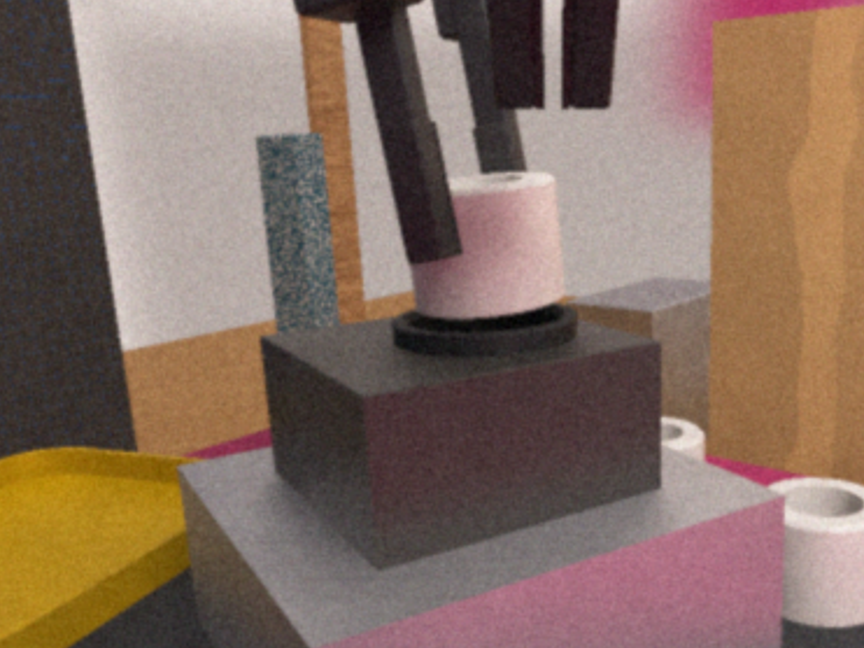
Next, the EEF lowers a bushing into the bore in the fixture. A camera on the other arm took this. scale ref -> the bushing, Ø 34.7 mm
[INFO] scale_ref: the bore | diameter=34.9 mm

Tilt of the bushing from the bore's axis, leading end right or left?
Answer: right
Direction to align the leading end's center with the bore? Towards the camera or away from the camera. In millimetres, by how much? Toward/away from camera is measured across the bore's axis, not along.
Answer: Hard to tell from this view: probably between 14.0 mm towards and 1.0 mm towards. I'd look again from closer, or from another side.
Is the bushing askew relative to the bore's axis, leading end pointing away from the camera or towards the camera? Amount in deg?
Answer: away, 2°
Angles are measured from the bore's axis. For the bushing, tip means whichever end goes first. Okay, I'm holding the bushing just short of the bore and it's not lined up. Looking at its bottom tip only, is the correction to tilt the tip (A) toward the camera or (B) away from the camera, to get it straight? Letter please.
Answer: A
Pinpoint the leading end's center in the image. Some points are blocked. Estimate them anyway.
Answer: [490, 298]
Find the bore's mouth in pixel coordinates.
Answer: [485, 315]
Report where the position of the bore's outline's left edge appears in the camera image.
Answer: [408, 318]
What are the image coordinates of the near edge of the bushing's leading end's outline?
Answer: [491, 316]
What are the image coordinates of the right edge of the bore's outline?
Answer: [560, 311]
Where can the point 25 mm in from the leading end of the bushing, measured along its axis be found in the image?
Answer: [478, 190]
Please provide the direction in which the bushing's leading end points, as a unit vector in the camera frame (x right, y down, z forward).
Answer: [0.09, 0.95, 0.29]
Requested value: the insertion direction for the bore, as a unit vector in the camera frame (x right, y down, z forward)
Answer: [0.03, 0.97, 0.25]
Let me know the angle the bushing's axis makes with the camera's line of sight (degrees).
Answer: 78°
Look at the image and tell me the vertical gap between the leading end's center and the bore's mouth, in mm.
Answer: 3.1 mm
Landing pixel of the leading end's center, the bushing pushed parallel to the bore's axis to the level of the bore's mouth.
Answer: [491, 312]
